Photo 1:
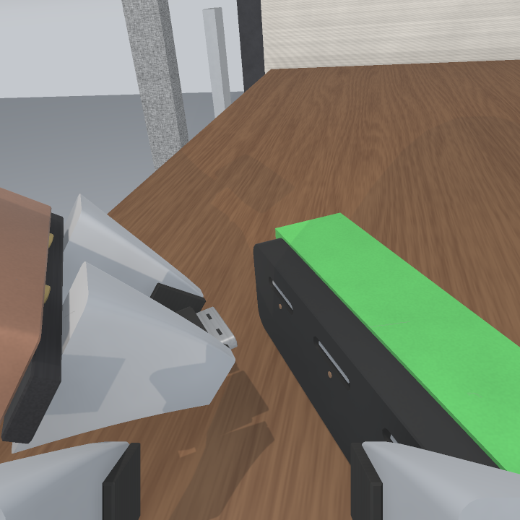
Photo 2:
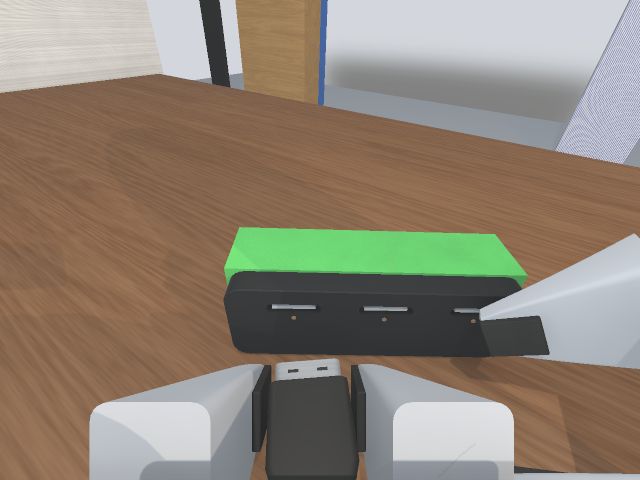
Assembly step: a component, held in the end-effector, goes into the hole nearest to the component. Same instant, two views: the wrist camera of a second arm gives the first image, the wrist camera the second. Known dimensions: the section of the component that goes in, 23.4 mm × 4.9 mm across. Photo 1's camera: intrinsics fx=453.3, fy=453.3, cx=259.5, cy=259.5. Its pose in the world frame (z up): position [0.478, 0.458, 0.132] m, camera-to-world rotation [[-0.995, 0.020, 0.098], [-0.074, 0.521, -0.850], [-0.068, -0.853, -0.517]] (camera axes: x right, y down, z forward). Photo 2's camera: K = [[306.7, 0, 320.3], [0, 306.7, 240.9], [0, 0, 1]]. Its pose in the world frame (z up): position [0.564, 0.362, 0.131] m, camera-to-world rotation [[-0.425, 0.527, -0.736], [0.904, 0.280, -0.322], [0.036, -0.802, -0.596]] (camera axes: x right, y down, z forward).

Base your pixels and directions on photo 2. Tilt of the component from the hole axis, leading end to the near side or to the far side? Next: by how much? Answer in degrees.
near side, 4°
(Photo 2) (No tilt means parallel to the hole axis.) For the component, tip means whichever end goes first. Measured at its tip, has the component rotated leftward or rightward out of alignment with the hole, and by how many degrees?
Leftward, 5°
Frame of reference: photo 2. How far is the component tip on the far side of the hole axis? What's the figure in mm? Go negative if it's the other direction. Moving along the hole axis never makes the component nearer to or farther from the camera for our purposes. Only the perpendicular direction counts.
0.9
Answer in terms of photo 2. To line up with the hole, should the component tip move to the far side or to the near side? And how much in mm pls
near side, 0.9 mm
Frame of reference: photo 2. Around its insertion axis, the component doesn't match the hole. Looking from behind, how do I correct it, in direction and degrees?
Clockwise by 2°
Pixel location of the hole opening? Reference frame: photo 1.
(280, 295)
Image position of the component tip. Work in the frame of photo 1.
(224, 325)
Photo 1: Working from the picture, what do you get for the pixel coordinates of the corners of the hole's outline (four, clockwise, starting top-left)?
(268, 274), (292, 306), (293, 317), (269, 285)
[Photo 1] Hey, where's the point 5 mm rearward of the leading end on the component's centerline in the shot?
(211, 330)
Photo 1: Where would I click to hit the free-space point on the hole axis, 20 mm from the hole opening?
(230, 309)
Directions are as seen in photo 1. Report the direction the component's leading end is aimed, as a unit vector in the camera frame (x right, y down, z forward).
[0.89, -0.34, 0.30]
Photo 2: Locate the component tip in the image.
(307, 363)
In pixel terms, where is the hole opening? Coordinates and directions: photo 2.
(293, 309)
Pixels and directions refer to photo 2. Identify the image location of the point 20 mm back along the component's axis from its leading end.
(310, 423)
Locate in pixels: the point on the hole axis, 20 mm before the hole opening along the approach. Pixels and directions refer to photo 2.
(290, 350)
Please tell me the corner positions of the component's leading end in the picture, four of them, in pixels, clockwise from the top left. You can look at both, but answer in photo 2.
(275, 362), (338, 357), (338, 364), (276, 369)
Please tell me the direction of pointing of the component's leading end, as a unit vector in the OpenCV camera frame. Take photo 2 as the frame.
[-0.08, -0.65, 0.75]
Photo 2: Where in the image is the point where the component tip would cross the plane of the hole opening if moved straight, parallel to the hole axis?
(309, 311)
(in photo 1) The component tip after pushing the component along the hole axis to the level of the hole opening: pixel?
(287, 307)
